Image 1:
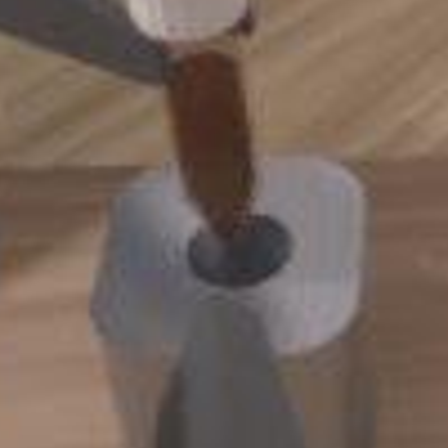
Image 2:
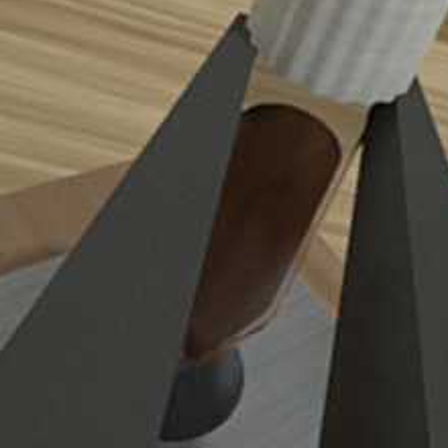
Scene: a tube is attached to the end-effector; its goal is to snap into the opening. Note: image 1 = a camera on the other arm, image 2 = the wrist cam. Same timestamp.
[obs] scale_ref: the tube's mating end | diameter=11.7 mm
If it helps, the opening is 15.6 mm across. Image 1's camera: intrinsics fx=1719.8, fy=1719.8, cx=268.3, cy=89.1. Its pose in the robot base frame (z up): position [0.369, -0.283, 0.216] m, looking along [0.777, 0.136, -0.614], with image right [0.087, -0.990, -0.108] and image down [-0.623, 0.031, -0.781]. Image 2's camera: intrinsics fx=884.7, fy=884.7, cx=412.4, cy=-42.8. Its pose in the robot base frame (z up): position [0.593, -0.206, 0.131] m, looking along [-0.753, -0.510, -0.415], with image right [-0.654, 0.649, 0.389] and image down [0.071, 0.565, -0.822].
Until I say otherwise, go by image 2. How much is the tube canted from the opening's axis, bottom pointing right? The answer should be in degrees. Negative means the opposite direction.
0

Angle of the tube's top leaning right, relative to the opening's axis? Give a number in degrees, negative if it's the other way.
0

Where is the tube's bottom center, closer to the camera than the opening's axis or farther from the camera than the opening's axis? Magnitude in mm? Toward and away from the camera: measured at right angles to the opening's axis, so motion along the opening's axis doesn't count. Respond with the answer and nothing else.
0 mm

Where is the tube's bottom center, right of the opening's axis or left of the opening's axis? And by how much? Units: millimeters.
right, 2 mm
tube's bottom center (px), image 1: [229, 240]
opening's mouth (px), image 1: [239, 249]
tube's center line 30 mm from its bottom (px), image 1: [201, 71]
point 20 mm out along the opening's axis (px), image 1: [222, 141]
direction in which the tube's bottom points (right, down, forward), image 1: [0.11, 0.78, 0.61]
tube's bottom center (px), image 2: [193, 353]
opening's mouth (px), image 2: [171, 368]
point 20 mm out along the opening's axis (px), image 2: [230, 233]
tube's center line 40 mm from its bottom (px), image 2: [330, 47]
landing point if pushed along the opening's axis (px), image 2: [185, 371]
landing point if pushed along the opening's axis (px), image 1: [231, 255]

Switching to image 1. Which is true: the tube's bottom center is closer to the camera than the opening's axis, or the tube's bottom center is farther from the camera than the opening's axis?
closer

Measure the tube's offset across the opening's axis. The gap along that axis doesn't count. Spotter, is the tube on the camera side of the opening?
Yes
